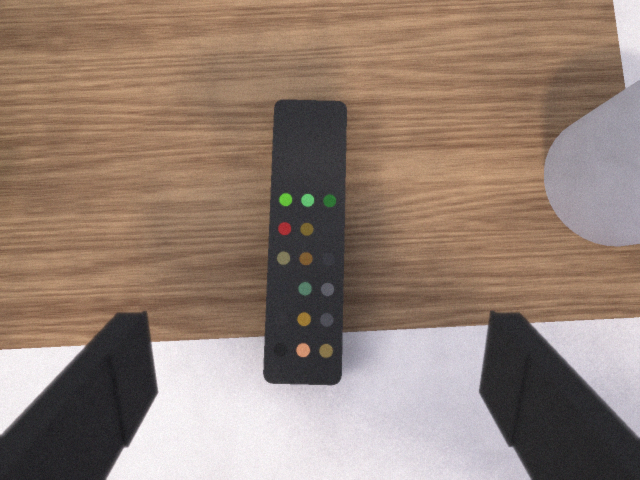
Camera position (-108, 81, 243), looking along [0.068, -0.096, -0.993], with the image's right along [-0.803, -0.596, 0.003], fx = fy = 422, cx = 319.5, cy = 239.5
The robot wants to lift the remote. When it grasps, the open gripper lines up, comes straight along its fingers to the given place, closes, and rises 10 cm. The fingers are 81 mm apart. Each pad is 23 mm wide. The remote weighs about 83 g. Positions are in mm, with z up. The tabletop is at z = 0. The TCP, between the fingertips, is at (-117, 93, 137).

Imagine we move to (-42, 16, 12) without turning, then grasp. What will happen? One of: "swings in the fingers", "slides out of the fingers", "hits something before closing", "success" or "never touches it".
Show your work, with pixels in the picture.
Open fingertips: (222, 128) and (364, 128)
Their height above the table: 12 mm
Way in: clear.
The fingers overlap it by 10 mm from their tips.
Width at the pads: 41 mm
Once gripped, the pads press on it head-on.
Weight: about 83 g
Center of mass: (307, 238)
The pads can hold that.
Answer: success

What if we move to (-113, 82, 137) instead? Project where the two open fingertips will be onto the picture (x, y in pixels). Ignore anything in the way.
(169, 304) and (496, 304)
